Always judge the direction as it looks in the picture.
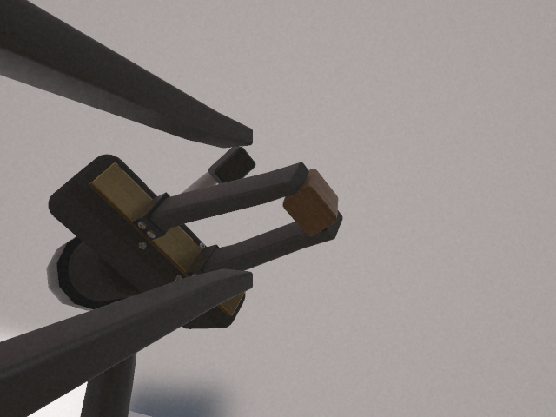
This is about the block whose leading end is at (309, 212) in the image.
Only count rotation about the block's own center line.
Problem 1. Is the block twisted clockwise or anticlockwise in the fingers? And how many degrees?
Anticlockwise, 4 deg

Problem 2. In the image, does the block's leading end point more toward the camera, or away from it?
Toward
